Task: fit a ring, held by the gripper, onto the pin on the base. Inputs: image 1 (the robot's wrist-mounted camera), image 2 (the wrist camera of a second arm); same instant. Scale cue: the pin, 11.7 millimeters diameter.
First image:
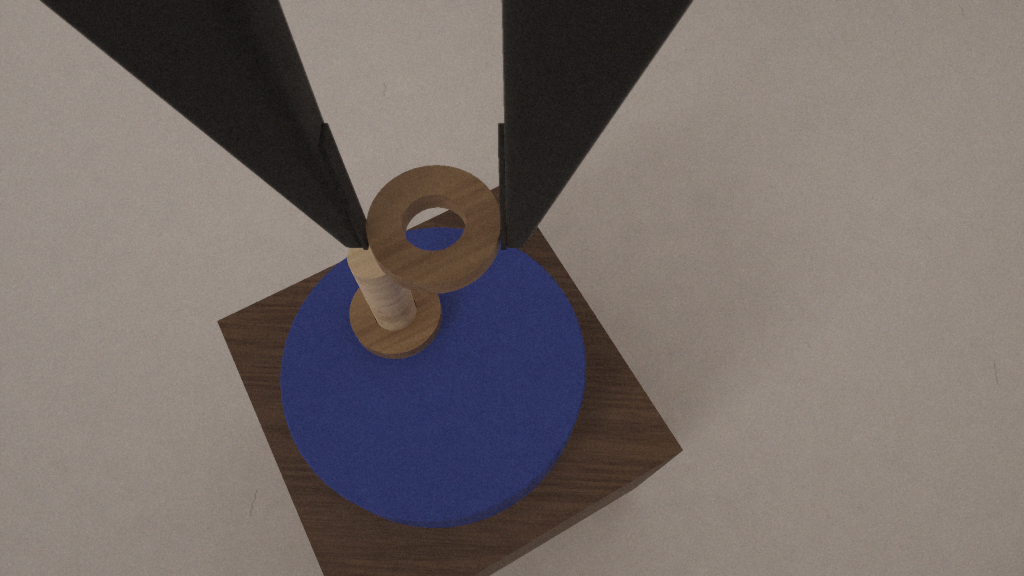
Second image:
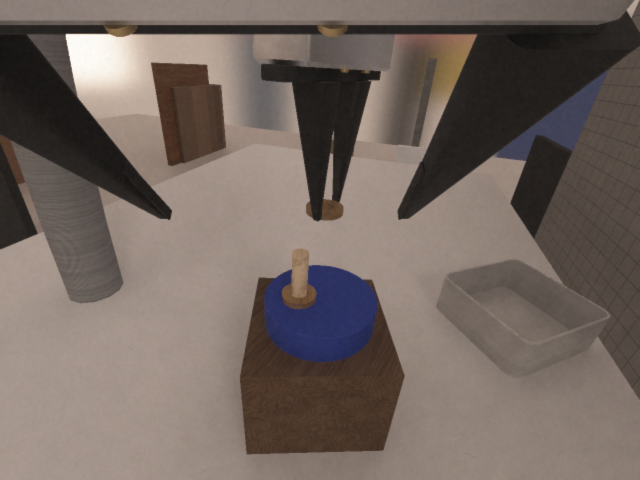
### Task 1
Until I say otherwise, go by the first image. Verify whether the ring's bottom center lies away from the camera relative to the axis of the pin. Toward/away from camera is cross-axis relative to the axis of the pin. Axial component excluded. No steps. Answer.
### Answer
no
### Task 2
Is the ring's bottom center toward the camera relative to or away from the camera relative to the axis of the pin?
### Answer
toward
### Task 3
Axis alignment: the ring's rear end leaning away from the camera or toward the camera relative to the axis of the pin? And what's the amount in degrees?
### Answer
0°
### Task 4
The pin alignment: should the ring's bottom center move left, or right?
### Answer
left
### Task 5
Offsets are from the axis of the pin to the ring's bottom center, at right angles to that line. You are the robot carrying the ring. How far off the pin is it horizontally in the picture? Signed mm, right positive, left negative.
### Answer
+14 mm
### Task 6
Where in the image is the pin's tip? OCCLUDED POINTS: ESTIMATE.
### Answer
(371,256)
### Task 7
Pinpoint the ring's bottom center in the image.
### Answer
(436,234)
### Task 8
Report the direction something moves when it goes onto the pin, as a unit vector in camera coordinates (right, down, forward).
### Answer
[0.00, 0.39, 0.92]
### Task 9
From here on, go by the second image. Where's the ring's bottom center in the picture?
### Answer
(324,212)
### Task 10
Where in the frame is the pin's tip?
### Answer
(300,252)
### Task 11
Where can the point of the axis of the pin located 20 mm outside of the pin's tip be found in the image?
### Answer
(301,226)
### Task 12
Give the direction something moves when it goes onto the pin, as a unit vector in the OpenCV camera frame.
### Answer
[-0.06, 0.87, 0.48]
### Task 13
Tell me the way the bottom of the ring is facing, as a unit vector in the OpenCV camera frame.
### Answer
[-0.06, 0.87, 0.48]
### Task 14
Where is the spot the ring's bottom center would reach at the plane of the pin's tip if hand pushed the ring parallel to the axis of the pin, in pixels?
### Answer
(322,244)
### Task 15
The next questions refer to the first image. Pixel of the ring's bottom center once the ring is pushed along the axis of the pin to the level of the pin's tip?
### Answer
(447,286)
